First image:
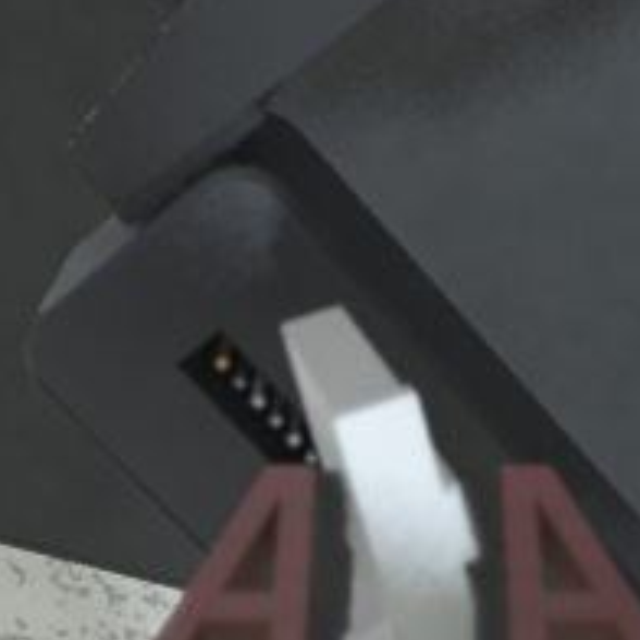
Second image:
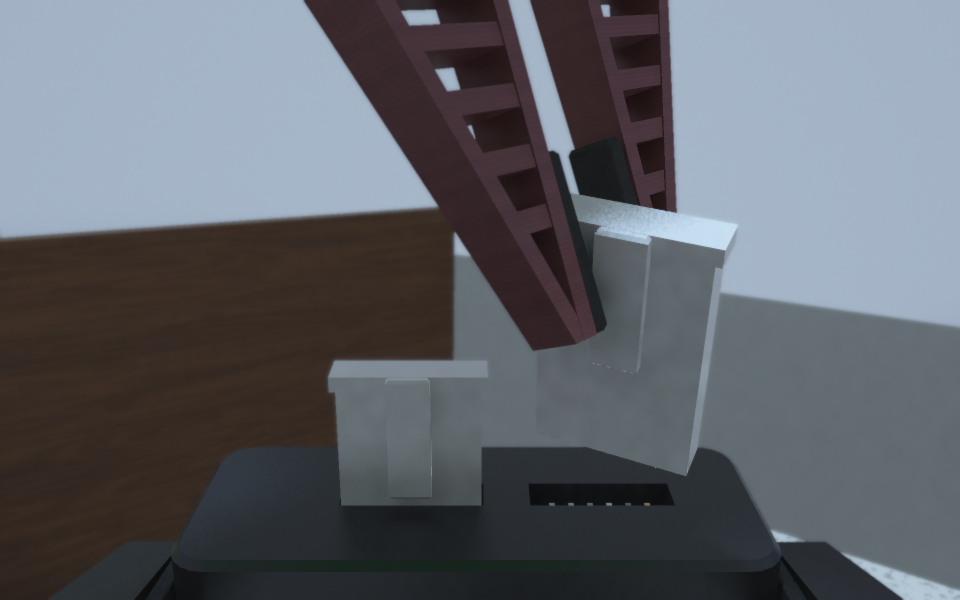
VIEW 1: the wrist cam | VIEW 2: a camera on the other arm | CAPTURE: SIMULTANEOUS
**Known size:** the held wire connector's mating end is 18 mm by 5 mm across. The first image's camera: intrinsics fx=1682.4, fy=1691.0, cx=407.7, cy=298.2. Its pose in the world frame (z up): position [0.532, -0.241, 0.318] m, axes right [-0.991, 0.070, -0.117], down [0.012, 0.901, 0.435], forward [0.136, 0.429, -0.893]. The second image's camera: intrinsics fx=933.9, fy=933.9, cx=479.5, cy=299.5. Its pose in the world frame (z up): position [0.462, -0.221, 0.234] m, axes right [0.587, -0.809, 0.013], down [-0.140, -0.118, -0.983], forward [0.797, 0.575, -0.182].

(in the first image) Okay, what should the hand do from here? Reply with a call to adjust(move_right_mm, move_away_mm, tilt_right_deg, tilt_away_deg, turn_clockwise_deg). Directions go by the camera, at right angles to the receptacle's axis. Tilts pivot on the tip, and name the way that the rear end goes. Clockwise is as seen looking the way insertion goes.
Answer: adjust(-6.3, 7.2, -10, 10, -25)
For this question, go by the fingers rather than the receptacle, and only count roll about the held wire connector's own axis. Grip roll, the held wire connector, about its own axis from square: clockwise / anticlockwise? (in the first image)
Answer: Anticlockwise
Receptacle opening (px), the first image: (266, 418)
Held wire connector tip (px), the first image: (339, 415)
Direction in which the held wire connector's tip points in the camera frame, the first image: [-0.20, -0.22, 0.95]
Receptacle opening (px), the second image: (600, 494)
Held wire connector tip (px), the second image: (615, 442)
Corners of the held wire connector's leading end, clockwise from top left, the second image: (551, 409), (697, 450), (685, 478), (535, 434)
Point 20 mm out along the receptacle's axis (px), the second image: (606, 352)
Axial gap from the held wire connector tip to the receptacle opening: 13 mm
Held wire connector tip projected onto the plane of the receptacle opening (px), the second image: (610, 535)
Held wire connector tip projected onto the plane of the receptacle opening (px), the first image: (345, 355)
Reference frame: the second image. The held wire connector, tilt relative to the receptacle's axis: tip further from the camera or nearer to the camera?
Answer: Further
